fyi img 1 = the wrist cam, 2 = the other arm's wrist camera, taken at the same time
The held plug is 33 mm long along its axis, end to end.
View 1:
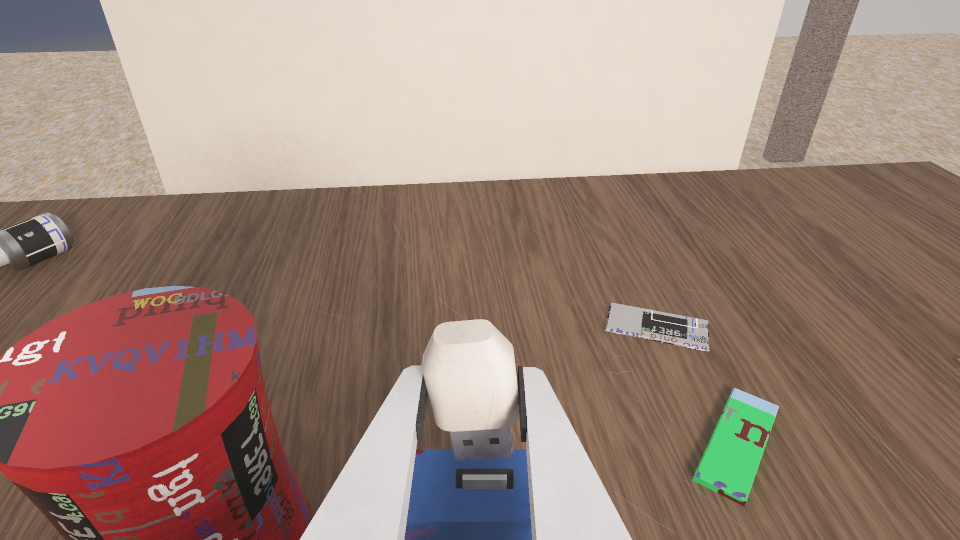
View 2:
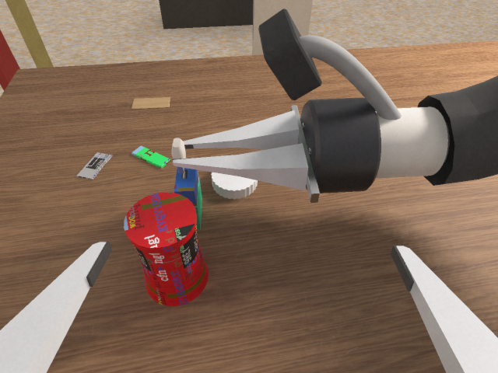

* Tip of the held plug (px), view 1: (484, 450)
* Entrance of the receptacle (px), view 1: (484, 478)
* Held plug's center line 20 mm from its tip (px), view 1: (472, 383)
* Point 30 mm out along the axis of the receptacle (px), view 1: (486, 377)
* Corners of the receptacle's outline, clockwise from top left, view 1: (456, 468), (513, 468), (514, 488), (455, 488)
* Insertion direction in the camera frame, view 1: [0.00, 0.83, 0.56]
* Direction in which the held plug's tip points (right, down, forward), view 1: [0.12, 0.82, 0.57]
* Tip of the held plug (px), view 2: (182, 168)
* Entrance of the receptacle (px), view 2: (184, 174)
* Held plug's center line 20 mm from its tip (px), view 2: (178, 153)
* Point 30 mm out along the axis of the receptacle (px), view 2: (180, 148)
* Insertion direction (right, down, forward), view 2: [-0.02, 0.69, 0.72]
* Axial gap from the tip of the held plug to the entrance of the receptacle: 7.6 mm
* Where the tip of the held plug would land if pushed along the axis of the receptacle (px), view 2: (183, 174)
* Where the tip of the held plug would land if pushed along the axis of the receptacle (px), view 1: (484, 473)

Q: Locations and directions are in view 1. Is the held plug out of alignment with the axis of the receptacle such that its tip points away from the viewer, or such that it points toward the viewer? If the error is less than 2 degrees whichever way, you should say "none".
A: none

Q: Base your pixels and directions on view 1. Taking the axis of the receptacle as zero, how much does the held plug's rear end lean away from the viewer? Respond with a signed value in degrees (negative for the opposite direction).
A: -1

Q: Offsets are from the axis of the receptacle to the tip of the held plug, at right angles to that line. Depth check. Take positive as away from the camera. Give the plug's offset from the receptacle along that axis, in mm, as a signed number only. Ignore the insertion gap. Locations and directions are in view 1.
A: +1.3

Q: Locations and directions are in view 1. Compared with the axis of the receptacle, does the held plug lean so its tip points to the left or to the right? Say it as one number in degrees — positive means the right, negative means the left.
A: 7

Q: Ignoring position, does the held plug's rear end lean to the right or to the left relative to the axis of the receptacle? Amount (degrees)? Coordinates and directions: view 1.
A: 7 degrees left

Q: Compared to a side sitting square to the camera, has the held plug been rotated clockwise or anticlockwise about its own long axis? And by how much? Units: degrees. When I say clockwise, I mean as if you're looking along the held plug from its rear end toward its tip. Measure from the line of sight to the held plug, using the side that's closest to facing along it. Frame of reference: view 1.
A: 9 degrees clockwise
